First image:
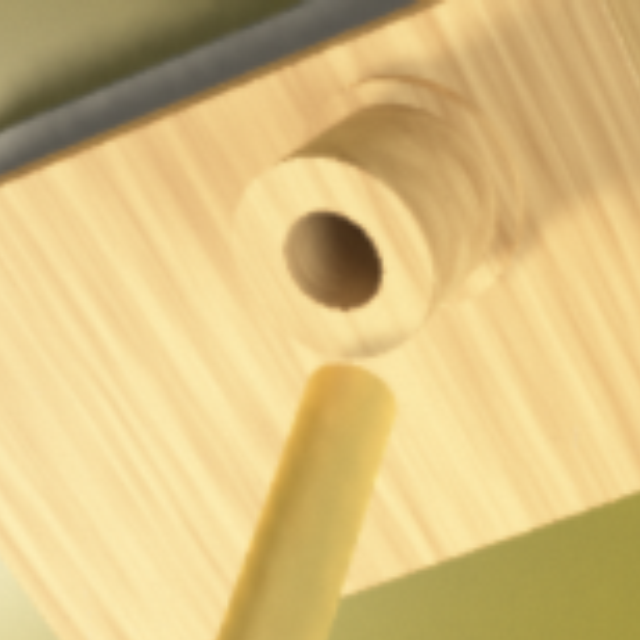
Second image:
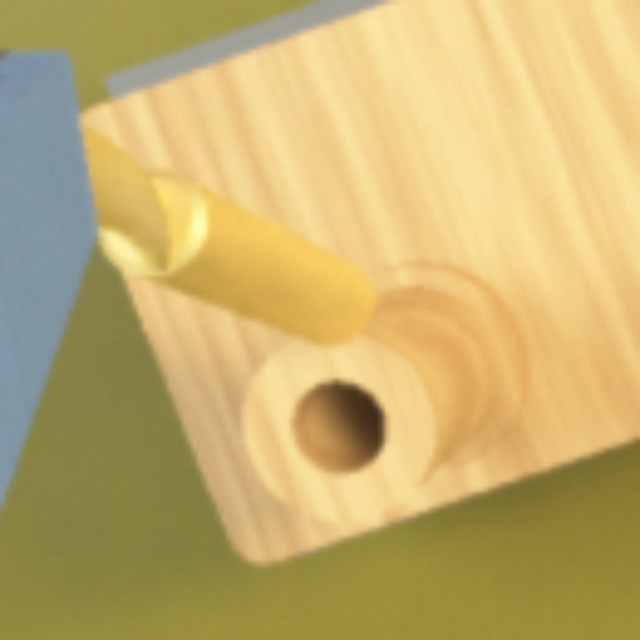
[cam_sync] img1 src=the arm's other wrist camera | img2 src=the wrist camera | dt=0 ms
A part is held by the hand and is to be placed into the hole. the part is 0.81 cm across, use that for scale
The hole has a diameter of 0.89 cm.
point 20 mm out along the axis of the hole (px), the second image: (260, 484)
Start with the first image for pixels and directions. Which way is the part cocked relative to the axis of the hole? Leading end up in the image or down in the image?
up
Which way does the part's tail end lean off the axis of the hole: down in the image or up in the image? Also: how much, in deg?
down, 19°
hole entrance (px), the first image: (333, 261)
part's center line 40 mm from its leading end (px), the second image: (154, 223)
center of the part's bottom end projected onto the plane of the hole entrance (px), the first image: (357, 389)
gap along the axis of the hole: 1.2 mm
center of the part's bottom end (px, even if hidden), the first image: (353, 393)
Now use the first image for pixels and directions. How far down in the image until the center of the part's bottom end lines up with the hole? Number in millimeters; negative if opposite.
-11.7
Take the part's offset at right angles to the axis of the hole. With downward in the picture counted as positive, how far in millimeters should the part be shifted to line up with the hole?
-11.7 mm
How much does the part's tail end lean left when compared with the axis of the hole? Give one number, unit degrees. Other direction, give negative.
-1
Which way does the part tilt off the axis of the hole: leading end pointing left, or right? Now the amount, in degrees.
left, 1°
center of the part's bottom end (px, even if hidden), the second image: (334, 304)
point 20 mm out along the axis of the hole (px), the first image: (256, 326)
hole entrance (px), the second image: (339, 427)
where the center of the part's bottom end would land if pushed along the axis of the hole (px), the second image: (338, 301)
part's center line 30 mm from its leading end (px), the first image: (279, 617)
